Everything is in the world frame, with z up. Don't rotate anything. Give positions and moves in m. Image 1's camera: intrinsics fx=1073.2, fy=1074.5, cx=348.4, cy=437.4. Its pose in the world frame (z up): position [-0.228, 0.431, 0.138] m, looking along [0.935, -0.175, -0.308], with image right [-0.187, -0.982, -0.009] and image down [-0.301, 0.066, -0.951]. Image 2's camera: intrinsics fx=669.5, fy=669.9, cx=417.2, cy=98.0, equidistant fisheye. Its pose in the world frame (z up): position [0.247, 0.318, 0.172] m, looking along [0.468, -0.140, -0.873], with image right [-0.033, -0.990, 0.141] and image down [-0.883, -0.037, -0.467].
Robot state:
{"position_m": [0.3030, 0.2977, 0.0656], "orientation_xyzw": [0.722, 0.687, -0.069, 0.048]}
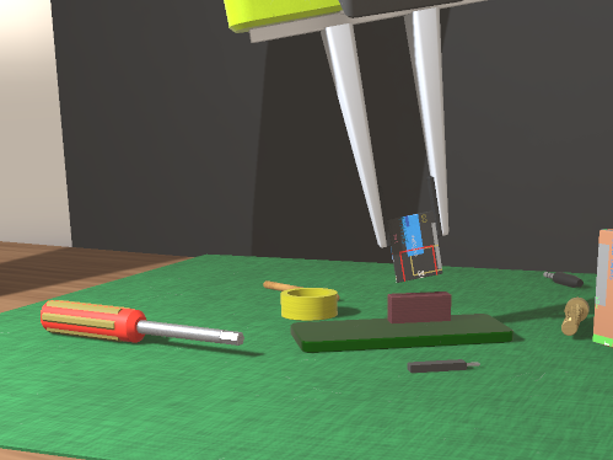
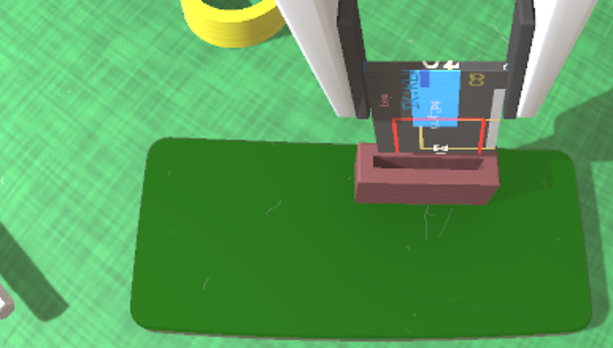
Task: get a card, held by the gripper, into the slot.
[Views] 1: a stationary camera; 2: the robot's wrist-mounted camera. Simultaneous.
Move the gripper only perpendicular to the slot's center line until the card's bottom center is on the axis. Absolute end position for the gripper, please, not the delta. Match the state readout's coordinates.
[0.3031, 0.2977, 0.0656]
